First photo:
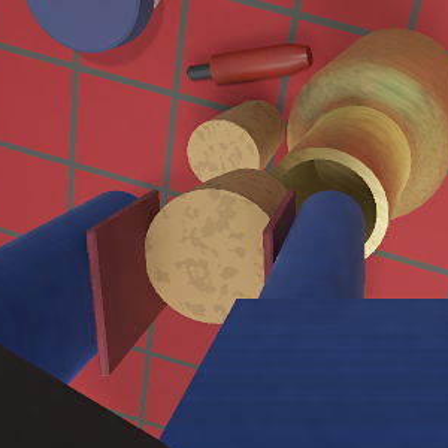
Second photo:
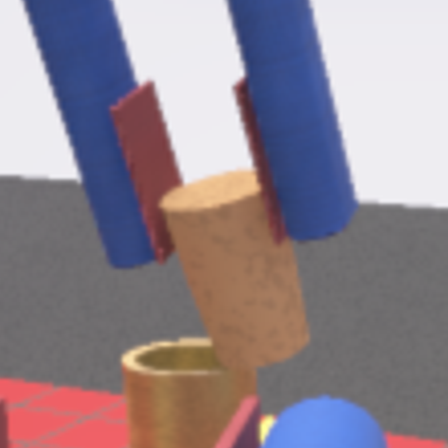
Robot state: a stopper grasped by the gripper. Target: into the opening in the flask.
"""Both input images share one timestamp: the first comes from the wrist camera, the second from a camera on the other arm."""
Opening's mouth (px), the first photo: (324, 210)
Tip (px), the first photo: (248, 213)
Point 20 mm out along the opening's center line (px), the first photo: (301, 245)
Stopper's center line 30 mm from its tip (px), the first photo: (222, 246)
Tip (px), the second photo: (263, 348)
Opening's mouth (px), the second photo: (189, 357)
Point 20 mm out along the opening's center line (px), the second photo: (184, 270)
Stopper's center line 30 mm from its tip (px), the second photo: (228, 223)
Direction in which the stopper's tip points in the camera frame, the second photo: [0.21, 0.86, 0.47]
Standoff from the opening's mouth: 3 mm
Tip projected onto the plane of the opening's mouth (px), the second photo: (264, 359)
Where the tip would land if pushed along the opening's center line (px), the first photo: (252, 209)
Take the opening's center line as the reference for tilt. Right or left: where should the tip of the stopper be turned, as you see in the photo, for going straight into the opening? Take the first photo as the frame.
right
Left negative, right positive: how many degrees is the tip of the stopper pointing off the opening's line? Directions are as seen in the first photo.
-10°
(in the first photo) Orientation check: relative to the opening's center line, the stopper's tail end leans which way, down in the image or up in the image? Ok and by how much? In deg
Up, 10°
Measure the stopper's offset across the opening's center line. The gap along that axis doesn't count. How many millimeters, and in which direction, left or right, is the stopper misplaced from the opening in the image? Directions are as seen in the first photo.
18 mm, left
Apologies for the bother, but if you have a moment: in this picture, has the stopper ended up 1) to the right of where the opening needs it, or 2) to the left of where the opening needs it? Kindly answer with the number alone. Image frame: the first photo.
2
